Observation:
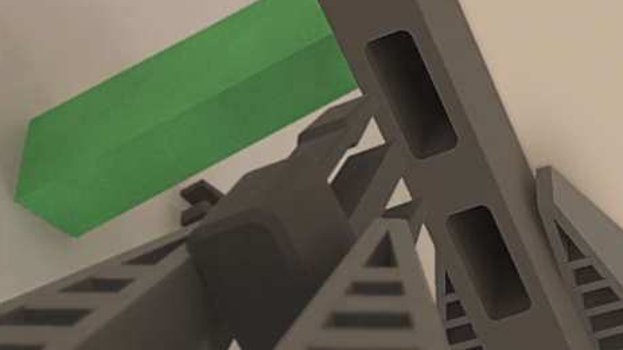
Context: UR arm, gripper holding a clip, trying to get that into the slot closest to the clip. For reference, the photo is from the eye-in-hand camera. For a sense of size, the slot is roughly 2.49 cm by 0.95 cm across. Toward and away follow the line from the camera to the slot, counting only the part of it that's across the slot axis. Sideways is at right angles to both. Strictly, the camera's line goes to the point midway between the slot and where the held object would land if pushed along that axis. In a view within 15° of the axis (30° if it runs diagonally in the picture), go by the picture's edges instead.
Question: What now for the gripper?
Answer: It's lined up and straight, so slide it straight in.
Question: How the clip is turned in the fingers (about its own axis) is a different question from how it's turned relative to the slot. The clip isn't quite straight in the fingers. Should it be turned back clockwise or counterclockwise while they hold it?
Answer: It should be turned back clockwise, 21 degrees.
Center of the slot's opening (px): (411, 96)
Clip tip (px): (378, 159)
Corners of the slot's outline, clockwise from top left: (360, 44), (408, 27), (461, 145), (415, 162)
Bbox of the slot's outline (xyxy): [360, 27, 461, 162]
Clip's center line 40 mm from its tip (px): (287, 316)
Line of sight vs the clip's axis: 28 degrees
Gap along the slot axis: 2.65 cm
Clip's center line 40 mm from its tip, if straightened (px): (288, 316)
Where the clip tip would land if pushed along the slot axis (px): (413, 98)
